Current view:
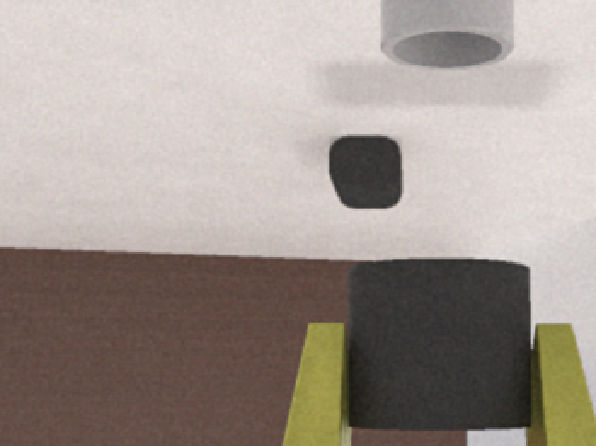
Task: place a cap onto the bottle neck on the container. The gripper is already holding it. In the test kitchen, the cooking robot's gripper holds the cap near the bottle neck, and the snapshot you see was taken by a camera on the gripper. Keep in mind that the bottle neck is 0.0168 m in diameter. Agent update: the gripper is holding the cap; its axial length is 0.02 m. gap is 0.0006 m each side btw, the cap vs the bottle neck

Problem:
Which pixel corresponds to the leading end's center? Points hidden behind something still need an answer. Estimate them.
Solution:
(439, 268)
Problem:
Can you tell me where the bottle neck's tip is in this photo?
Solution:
(447, 50)
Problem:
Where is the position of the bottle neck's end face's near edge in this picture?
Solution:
(447, 27)
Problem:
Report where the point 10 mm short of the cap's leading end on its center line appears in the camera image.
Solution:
(439, 347)
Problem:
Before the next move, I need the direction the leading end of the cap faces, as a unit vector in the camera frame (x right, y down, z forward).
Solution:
[0.00, -1.00, 0.03]
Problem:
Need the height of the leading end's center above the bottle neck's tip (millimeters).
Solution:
27.2
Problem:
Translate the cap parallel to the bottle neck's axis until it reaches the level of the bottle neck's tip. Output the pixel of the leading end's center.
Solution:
(439, 54)
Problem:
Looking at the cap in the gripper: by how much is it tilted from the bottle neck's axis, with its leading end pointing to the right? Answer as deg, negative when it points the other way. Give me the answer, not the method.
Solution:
0
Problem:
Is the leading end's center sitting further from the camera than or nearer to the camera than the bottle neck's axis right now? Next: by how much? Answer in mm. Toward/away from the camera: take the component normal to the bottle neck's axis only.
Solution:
1.4 mm further
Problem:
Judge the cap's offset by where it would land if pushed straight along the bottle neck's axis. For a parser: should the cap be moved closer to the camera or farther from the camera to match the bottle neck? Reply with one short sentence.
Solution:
It should be moved closer to the camera.
